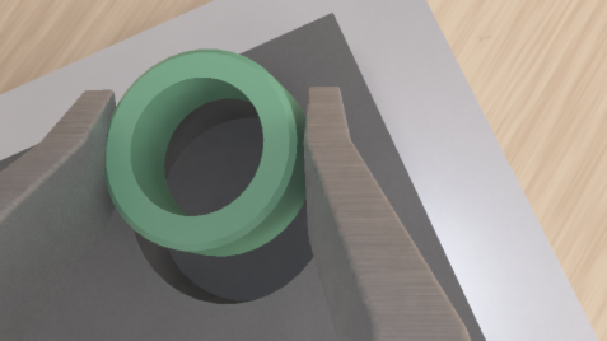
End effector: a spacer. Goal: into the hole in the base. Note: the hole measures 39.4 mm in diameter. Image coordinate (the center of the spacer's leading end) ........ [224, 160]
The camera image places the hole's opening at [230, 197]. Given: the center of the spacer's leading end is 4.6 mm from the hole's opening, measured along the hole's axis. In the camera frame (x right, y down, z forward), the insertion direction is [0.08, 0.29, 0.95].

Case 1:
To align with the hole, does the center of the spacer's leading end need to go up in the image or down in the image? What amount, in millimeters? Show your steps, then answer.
Leading end at [224, 160], hole at [230, 197]
Gap along the axis ≈ 4.6 mm
Pushed straight in, it lands at [229, 163]
Its miss has a component of 34.2 px up in the image
Scale that way ≈ 5.18 px/mm
Offset = 34.2 / 5.18 = 6.6 mm
=> down, 6.6 mm
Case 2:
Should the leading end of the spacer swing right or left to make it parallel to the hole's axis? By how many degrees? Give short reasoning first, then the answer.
Leading end at [224, 160]
10 mm back along its center line: [207, 151]
If it were straight, that would be at [213, 152]
The difference has a component of 6.3 px left
At about 5.48 px/mm, that's 6.3 / 5.48 = 1.1 mm
Its tail end leans asin(1.1 / 10) = 6° that way, so its leading end points right
=> left, 6°
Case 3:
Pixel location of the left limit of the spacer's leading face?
[137, 163]
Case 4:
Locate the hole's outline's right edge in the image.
[331, 196]
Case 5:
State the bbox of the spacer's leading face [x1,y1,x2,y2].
[137, 70, 314, 255]
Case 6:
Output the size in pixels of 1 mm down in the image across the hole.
5.2
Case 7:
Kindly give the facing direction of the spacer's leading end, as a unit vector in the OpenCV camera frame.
[0.19, 0.31, 0.93]
